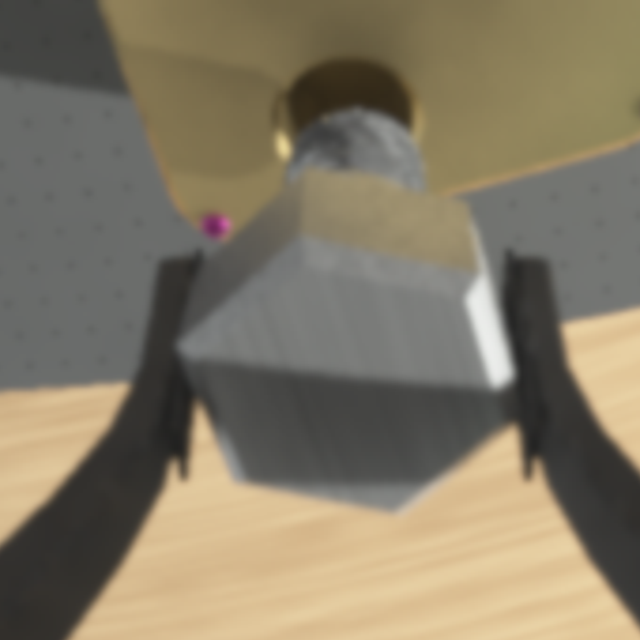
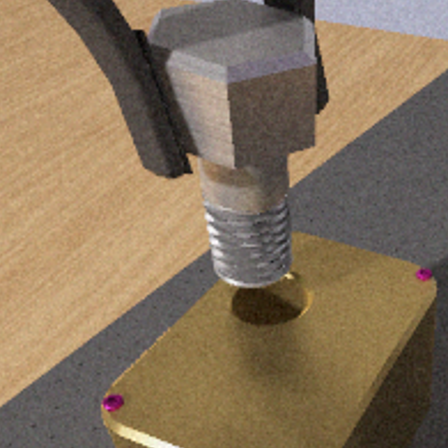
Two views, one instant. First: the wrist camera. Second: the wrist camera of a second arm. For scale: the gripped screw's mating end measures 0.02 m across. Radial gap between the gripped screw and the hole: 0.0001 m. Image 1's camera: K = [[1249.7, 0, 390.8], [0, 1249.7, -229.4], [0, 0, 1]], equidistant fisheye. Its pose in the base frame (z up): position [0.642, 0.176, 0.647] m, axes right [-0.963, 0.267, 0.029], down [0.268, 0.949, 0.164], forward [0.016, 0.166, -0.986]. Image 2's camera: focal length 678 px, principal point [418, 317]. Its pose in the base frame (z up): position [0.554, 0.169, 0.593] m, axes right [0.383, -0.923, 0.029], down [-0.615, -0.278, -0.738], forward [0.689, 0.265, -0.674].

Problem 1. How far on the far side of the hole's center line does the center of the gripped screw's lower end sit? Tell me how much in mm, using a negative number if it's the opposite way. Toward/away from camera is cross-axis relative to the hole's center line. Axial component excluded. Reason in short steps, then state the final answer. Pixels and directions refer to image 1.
Image 1: tip at [354, 172], hole at [346, 122]
Image 2: tip at [253, 263], hole at [270, 296]
Let g be the gap along the axis, d the offset away from image 1's camera, and s the offset to the right in image 1
s ≈ 1.1 mm
In image 1 it looks 7.2 mm out along the axis: 0.43 g + 0.9 d - 0.01 s = 7.2
In image 2 it looks 8.8 mm out along the axis: 0.77 g + 0.52 d - 0.38 s = 8.8
Solving: g = 9.7 mm, d = 3.4 mm
So: 3.4

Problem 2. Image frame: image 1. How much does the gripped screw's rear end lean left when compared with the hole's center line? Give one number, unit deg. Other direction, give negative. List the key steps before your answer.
Tip at [354, 172]
50 mm back along its center line: [352, 349]
If it were straight, that would be at [355, 383]
The difference has a component of 2.7 px left
At about 9.45 px/mm, that's 2.7 / 9.45 = 0.3 mm
Its rear end leans asin(0.3 / 50) = 0° that way
So: 0

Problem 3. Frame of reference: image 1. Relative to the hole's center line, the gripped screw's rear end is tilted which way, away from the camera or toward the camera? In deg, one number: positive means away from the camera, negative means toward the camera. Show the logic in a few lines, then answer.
Tip at [354, 172]
50 mm back along its center line: [352, 349]
If it were straight, that would be at [355, 383]
The difference has a component of 33.2 px toward the camera
At about 7.29 px/mm, that's 33.2 / 7.29 = 4.6 mm
Its rear end leans asin(4.6 / 50) = 5° that way, so its tip points away from the camera
So: -5
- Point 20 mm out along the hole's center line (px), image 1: [346, 185]
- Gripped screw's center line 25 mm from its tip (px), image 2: [245, 180]
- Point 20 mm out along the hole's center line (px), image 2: [260, 233]
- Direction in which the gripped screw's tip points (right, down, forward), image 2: [-0.10, 0.70, 0.71]
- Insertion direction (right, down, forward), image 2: [-0.03, 0.74, 0.67]
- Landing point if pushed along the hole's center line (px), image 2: [258, 293]
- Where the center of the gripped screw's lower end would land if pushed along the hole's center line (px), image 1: [354, 142]
